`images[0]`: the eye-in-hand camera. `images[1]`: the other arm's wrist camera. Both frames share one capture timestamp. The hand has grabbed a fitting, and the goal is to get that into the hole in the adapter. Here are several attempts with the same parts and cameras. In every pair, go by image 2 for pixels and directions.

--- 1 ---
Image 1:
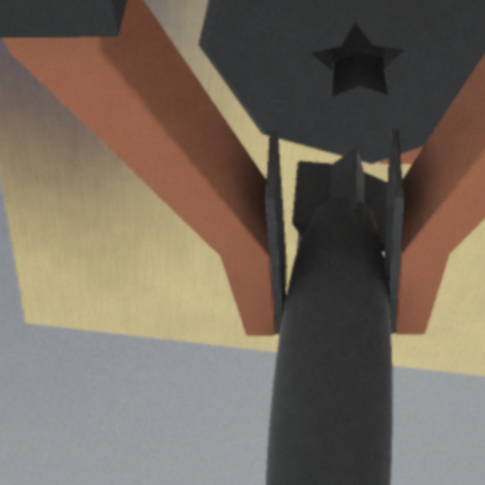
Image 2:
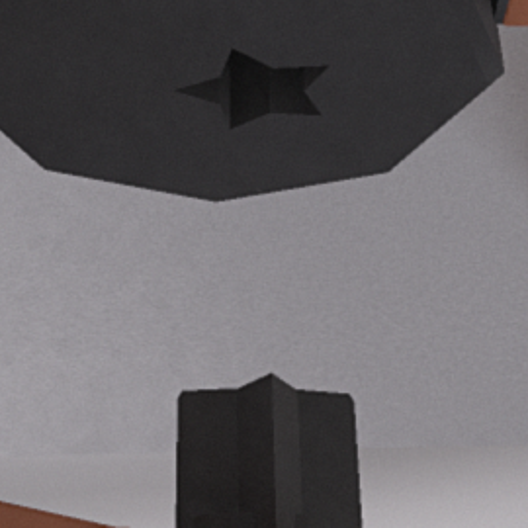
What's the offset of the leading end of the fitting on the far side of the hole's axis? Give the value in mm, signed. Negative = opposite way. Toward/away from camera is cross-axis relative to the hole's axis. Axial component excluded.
2
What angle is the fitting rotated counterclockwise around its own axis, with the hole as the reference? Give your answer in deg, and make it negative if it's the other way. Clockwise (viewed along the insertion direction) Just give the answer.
-21.2
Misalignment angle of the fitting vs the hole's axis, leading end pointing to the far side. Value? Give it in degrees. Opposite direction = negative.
-0.2
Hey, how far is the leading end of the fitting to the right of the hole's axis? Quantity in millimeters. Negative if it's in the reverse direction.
0
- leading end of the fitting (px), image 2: [263, 400]
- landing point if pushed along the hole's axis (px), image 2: [258, 101]

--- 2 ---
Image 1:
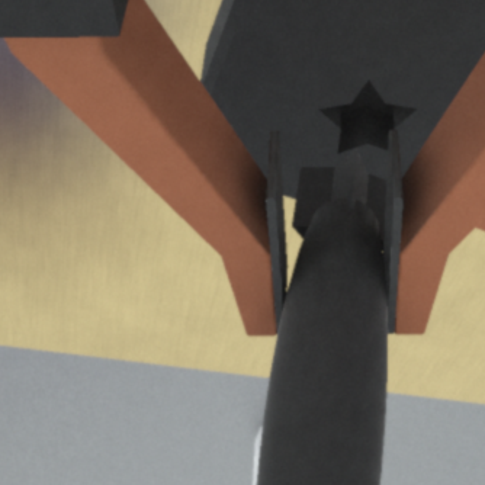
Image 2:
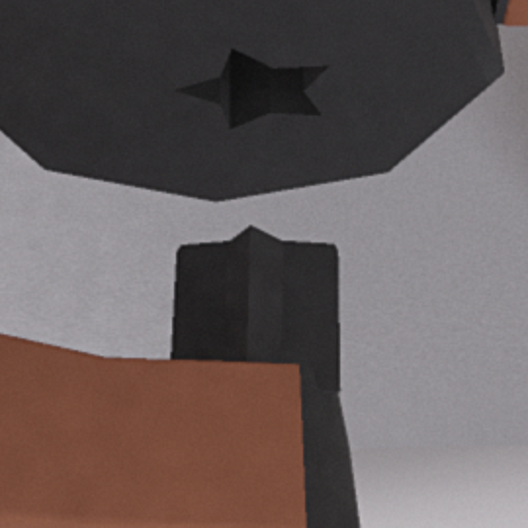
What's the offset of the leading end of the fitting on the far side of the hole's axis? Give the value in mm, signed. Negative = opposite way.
4
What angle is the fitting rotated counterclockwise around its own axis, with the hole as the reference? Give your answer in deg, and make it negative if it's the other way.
-10.2
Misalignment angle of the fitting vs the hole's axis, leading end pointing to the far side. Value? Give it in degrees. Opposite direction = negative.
-4.5
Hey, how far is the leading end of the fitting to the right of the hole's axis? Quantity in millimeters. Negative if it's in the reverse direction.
0
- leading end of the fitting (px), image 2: [259, 252]
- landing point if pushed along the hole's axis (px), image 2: [257, 108]
